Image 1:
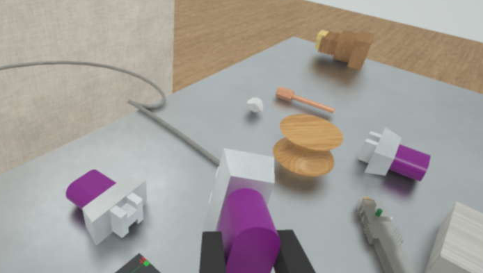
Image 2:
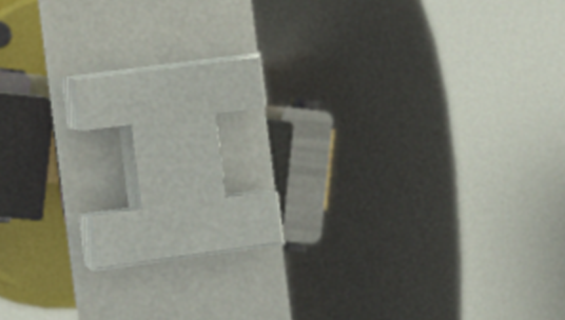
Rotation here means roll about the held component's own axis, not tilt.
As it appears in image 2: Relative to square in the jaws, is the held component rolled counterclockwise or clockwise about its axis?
Counterclockwise
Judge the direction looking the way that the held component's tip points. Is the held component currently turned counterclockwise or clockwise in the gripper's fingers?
Clockwise
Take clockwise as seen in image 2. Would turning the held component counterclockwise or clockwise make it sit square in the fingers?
Clockwise
